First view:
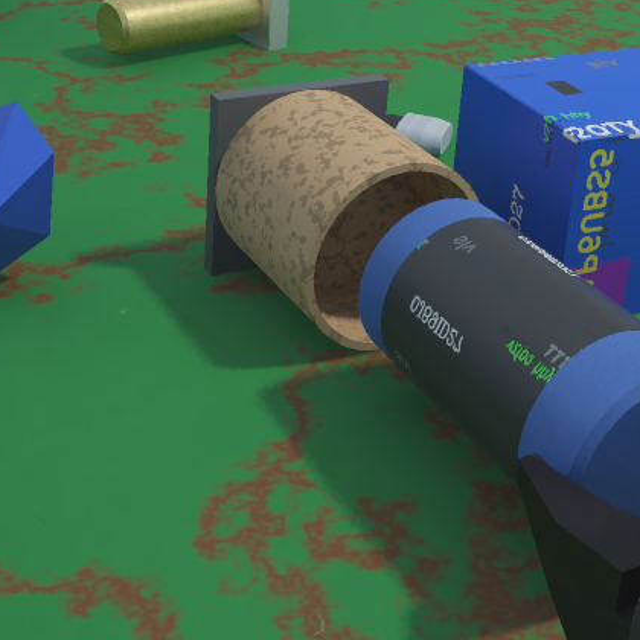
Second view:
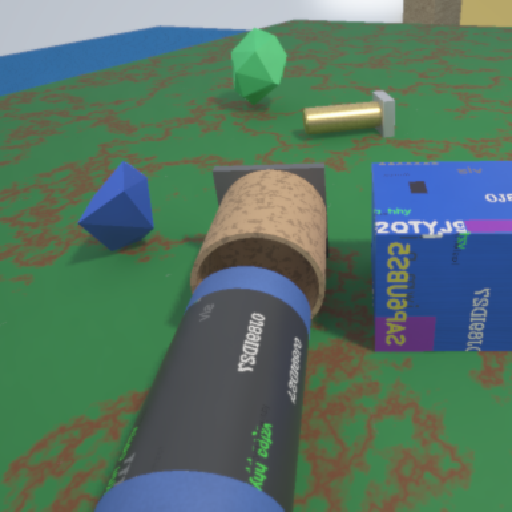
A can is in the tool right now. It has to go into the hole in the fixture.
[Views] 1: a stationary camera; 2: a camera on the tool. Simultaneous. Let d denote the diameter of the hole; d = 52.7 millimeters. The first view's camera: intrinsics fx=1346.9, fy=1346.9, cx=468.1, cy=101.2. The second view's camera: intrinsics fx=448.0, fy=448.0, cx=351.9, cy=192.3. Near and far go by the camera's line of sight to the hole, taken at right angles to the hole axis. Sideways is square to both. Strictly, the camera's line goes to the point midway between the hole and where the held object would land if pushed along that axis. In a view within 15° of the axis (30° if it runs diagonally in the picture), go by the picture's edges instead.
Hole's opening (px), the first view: [398, 258]
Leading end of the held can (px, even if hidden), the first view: [432, 276]
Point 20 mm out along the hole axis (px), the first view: [435, 290]
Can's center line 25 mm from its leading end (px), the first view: [482, 319]
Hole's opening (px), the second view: [258, 288]
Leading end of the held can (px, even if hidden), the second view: [251, 311]
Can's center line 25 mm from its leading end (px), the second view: [238, 361]
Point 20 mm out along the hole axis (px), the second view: [251, 321]
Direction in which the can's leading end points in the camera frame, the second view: [-0.01, -0.46, 0.89]
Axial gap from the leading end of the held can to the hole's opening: 17 mm
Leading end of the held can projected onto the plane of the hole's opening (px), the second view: [258, 282]
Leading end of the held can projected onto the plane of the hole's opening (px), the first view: [399, 248]

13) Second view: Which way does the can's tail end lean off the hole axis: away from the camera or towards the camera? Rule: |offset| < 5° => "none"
none

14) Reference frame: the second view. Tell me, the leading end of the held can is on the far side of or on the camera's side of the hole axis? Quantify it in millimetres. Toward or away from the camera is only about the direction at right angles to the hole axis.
3 mm to the camera's side

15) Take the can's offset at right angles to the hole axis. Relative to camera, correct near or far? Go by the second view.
Far

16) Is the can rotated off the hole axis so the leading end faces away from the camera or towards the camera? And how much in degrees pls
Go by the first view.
1.4° away

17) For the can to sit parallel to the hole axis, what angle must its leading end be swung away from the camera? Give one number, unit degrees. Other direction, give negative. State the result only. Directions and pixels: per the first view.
-1.4
